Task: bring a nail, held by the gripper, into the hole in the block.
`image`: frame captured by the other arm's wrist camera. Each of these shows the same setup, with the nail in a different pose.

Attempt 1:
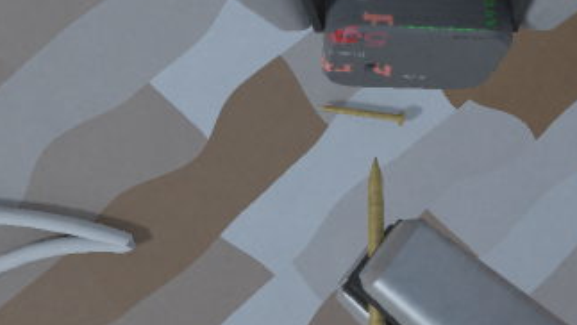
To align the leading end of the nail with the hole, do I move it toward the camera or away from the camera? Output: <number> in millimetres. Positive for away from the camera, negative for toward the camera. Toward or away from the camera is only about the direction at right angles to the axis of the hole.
-0.1
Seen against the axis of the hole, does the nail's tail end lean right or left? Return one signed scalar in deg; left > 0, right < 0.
0
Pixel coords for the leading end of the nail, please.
(375, 157)

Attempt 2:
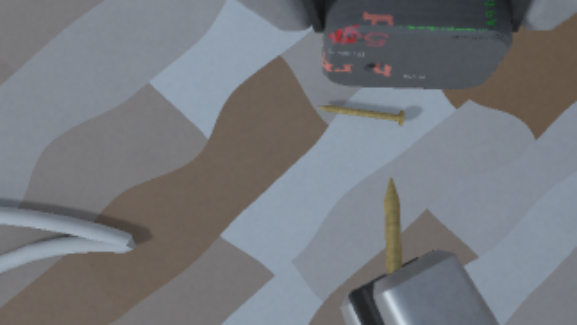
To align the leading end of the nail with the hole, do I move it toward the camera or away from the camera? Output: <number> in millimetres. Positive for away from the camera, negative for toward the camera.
-0.8
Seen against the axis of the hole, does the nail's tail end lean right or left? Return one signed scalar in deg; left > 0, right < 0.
-1
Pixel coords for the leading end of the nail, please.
(391, 177)

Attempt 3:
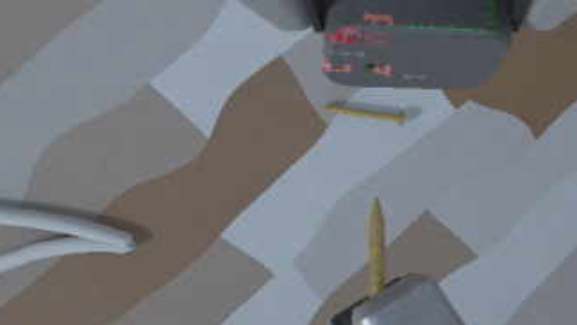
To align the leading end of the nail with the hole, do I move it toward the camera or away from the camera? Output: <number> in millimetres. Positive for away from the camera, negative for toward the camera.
0.0
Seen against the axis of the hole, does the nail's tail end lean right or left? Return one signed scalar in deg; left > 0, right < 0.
0
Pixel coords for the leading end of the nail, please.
(376, 196)

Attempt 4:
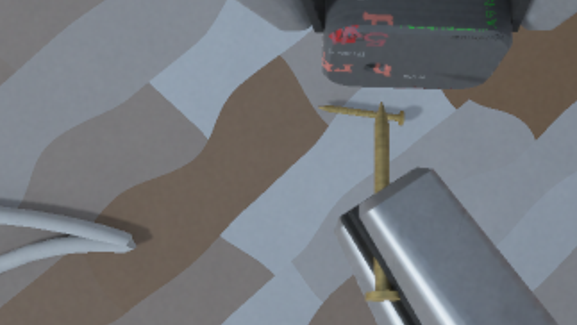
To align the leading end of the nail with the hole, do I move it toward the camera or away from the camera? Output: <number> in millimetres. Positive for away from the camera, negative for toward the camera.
+0.8
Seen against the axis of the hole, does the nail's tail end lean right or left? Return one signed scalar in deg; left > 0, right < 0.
0
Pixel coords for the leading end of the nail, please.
(381, 102)

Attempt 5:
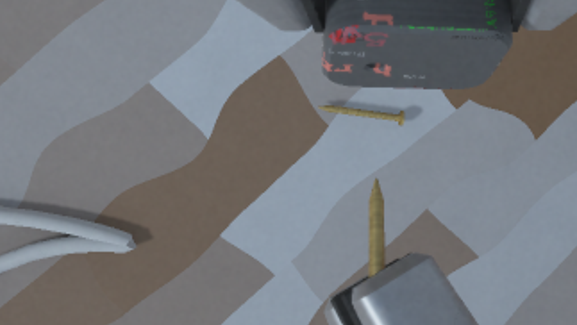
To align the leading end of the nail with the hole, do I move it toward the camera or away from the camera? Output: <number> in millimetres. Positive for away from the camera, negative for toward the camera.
0.0
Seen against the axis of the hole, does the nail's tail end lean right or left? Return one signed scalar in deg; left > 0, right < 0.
0
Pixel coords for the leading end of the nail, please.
(376, 178)

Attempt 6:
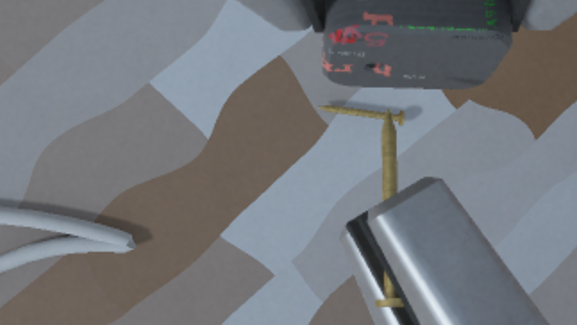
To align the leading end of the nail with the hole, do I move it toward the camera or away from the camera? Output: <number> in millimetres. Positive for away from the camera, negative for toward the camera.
-0.8
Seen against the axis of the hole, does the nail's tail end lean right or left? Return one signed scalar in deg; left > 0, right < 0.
-1
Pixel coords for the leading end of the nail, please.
(388, 109)
